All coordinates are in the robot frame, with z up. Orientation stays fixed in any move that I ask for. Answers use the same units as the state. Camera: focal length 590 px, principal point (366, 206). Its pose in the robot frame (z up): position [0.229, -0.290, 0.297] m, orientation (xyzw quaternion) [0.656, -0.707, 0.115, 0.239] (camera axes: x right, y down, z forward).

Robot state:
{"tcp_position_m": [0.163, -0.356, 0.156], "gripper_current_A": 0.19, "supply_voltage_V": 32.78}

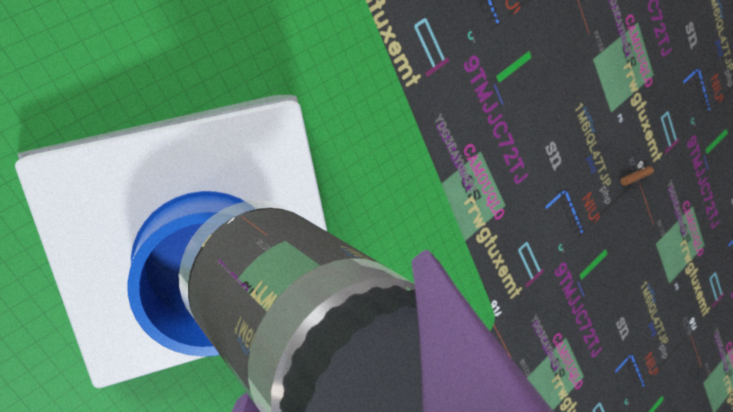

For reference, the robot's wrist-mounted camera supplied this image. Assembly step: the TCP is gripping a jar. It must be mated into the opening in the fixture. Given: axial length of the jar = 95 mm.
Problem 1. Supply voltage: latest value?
32.78 V

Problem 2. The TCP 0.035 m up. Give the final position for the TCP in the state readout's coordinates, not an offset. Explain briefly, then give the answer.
Now at [0.163, -0.356, 0.156]
Move by [0.000, 0.000, 0.035]
x: 0.163 + 0.000 = 0.163
y: -0.356 + 0.000 = -0.356
z: 0.156 + 0.035 = 0.191
Answer: [0.163, -0.356, 0.191]

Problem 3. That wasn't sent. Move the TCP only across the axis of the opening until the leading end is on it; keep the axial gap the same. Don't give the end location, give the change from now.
[-0.019, 0.014, -0.004]
